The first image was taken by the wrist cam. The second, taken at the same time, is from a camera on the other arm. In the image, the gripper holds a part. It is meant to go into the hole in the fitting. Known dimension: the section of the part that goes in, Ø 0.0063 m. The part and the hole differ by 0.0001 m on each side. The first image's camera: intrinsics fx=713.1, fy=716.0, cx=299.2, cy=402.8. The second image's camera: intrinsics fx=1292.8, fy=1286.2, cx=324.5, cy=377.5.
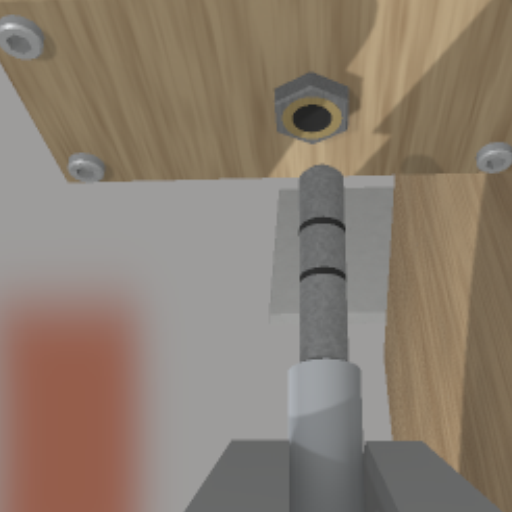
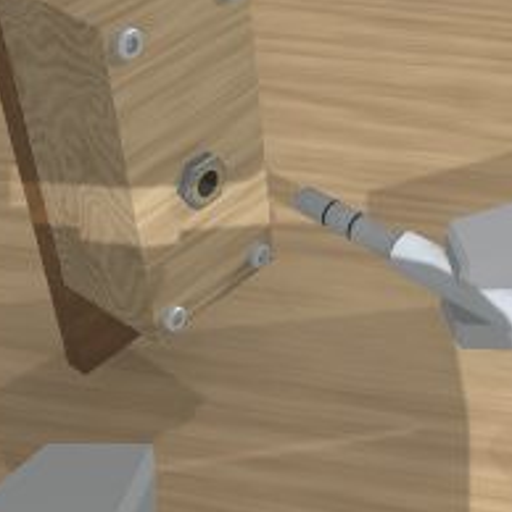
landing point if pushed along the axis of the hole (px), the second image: (241, 166)
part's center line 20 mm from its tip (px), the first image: (323, 301)
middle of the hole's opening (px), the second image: (207, 183)
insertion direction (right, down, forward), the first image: [0.00, -0.95, 0.32]
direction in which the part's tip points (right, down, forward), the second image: [-0.74, -0.46, 0.49]
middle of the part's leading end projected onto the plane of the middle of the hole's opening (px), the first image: (320, 67)
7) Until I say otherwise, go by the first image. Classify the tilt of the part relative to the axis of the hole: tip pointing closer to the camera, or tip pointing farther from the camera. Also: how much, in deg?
0.3° closer
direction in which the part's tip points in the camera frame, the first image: [0.00, -0.95, 0.31]
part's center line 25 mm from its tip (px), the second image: (385, 241)
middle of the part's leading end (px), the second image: (301, 197)
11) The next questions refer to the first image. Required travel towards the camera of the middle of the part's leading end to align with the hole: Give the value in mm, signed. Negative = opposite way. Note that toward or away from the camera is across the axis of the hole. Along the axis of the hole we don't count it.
-11
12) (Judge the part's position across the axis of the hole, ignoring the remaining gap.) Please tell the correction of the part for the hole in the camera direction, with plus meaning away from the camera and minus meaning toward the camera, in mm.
+11 mm
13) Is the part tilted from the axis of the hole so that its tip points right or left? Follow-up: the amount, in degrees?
0.2° left
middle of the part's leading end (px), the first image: (321, 174)
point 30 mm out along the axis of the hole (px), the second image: (304, 235)
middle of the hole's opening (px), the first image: (312, 118)
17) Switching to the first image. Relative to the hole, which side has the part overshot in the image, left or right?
Right
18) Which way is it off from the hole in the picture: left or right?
Right
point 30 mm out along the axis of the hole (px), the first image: (313, 281)
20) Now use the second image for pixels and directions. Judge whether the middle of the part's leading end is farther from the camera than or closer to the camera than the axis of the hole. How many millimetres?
8 mm farther
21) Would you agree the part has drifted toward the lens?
No
